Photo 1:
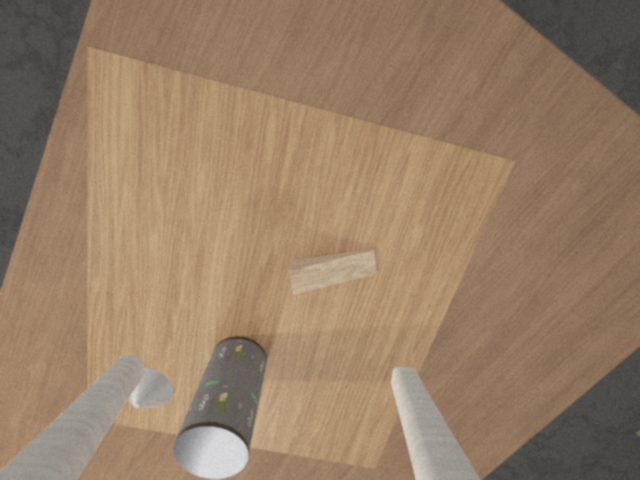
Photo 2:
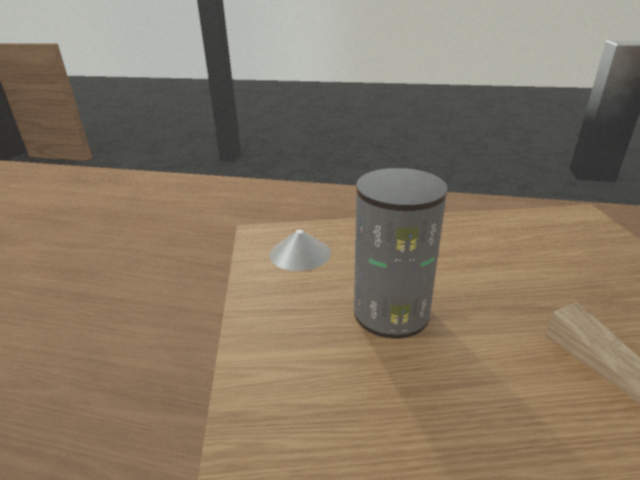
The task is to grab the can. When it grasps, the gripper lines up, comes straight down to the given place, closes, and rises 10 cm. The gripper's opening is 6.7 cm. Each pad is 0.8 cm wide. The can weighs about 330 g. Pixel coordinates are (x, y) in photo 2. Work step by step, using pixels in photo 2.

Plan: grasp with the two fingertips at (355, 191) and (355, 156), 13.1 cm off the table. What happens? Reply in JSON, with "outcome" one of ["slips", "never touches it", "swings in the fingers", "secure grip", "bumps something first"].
Way in: clear.
Between the pads: nothing. They close 0.9 cm short of it.
Answer: {"outcome": "never touches it"}
